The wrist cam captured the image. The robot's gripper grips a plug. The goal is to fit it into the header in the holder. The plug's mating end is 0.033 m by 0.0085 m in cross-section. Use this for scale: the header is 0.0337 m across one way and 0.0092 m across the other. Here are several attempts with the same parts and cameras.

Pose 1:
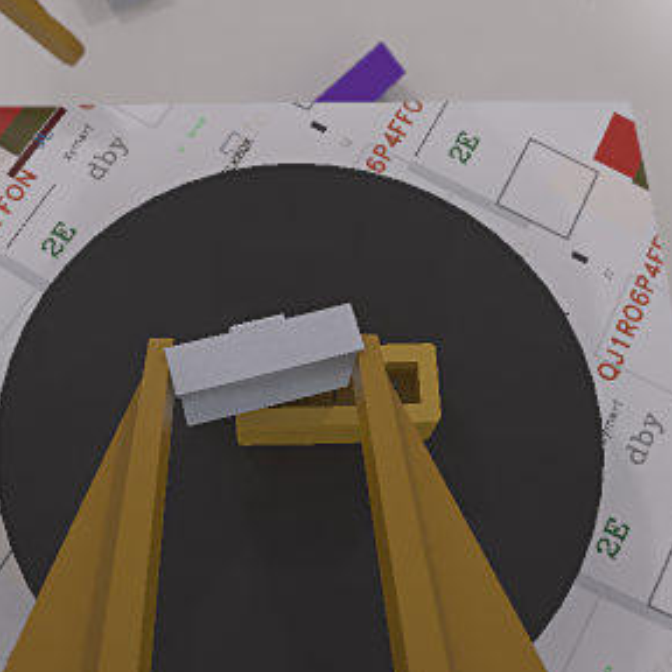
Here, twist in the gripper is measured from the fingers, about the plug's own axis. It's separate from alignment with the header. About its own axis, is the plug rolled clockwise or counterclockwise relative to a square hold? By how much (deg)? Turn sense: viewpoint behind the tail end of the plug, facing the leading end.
Counterclockwise, 14°
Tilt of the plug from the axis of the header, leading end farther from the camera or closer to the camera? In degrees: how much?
Farther, 2°
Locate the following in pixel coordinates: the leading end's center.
[262, 387]
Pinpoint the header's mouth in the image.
[337, 384]
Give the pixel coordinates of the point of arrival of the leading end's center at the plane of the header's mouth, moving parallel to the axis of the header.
[262, 388]

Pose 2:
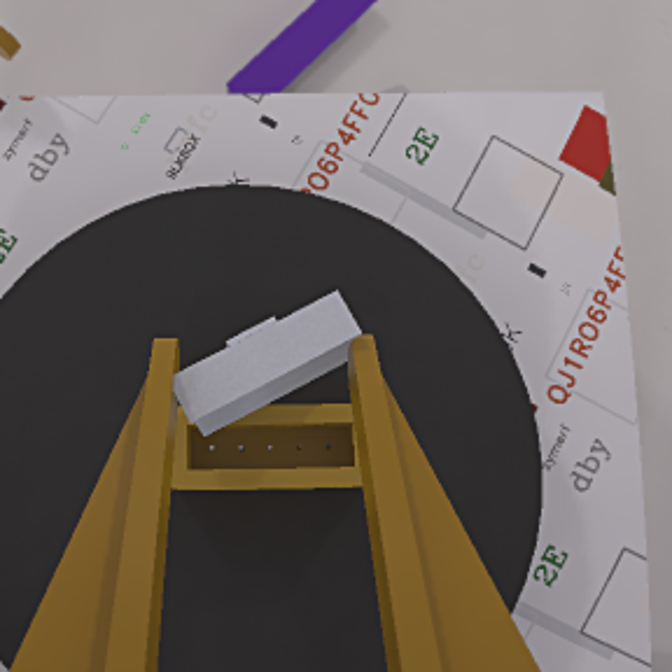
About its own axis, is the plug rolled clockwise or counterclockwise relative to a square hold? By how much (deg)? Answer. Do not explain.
Counterclockwise, 27°
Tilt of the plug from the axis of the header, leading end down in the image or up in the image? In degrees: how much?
Down, 3°
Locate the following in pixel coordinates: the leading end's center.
[267, 380]
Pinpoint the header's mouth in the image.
[270, 446]
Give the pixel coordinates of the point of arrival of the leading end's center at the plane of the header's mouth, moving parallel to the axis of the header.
[267, 382]

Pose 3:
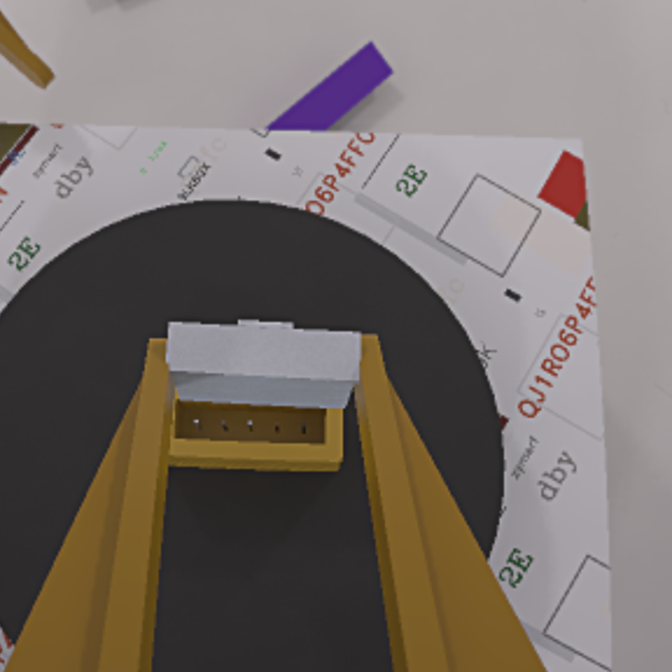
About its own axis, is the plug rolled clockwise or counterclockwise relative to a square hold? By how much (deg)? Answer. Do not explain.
Clockwise, 4°
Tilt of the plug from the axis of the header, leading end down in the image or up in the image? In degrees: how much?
0°
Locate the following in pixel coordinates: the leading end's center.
[263, 384]
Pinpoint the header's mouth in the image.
[249, 421]
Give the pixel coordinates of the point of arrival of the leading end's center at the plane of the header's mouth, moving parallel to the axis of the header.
[266, 409]

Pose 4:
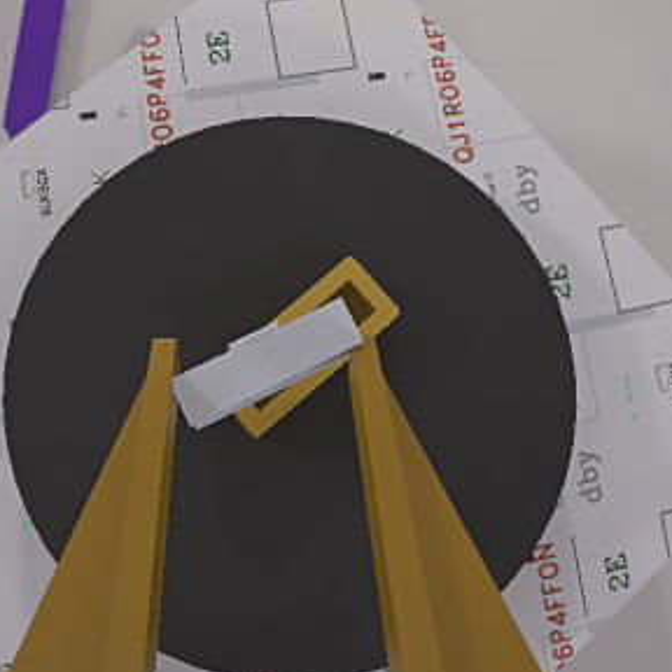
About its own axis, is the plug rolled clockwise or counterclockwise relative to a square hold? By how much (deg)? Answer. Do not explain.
Counterclockwise, 25°
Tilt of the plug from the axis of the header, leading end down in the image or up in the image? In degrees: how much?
0°
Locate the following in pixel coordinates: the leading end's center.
[261, 375]
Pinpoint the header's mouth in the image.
[304, 344]
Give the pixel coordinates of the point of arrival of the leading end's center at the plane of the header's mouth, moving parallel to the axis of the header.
[259, 381]

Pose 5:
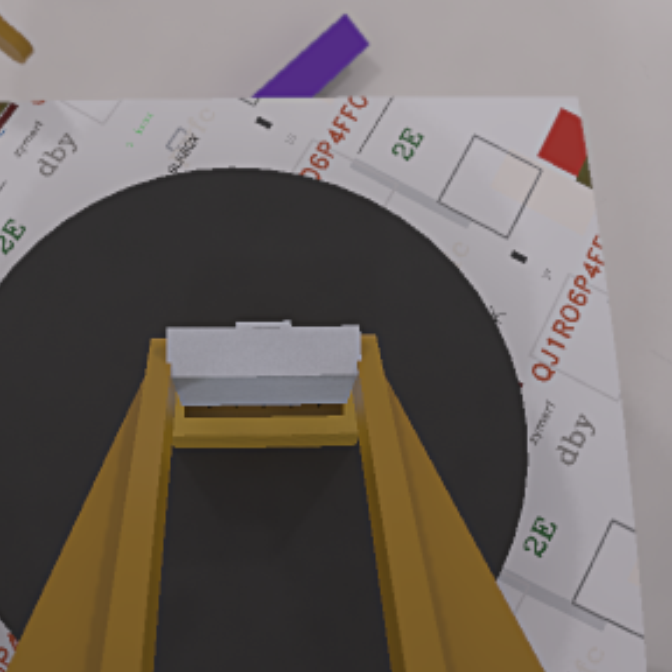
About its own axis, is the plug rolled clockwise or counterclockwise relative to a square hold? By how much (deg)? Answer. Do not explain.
0°
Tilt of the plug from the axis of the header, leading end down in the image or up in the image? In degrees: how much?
0°
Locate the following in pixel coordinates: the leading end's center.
[264, 384]
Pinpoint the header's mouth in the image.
[264, 396]
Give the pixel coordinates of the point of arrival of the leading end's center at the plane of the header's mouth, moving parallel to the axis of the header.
[264, 396]
